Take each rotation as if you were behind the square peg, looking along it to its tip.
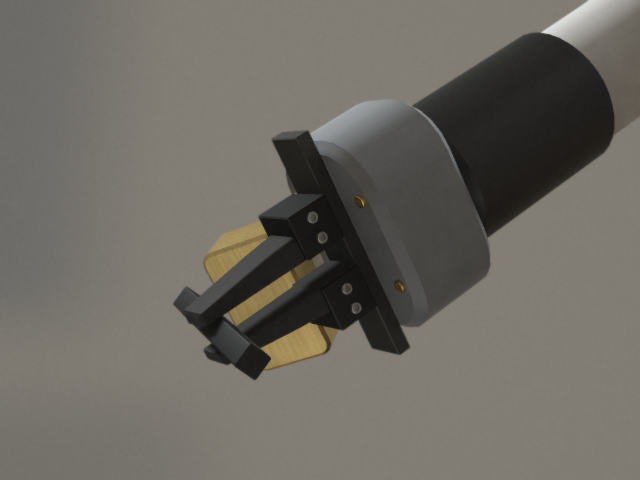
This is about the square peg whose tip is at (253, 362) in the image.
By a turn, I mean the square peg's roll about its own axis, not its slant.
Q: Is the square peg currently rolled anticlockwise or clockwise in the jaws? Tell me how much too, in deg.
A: 26° clockwise
